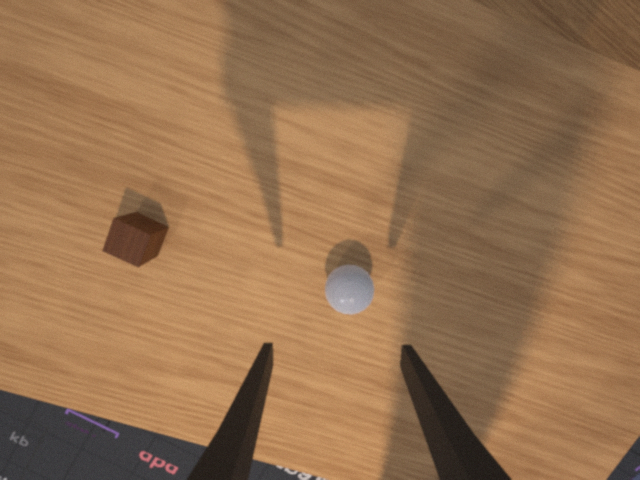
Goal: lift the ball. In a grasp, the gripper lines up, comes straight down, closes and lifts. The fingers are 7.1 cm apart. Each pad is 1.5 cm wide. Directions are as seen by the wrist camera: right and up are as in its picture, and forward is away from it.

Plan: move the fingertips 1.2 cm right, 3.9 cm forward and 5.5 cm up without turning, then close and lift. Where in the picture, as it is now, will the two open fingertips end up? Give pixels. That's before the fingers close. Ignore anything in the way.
[299, 251] and [403, 252]

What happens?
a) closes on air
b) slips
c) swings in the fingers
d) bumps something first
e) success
a

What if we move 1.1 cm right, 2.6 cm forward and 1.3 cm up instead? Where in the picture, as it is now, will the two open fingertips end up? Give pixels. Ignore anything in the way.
[297, 317] and [407, 319]

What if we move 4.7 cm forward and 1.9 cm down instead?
[283, 355] and [383, 357]

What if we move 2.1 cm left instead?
[234, 352] and [362, 354]

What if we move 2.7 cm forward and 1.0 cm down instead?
[279, 352] and [389, 353]

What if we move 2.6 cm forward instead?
[279, 337] and [390, 339]

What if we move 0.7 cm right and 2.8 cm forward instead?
[290, 336] and [399, 338]

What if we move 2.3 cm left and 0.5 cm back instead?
[230, 356] and [361, 358]

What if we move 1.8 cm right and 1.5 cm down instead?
[306, 379] and [433, 381]
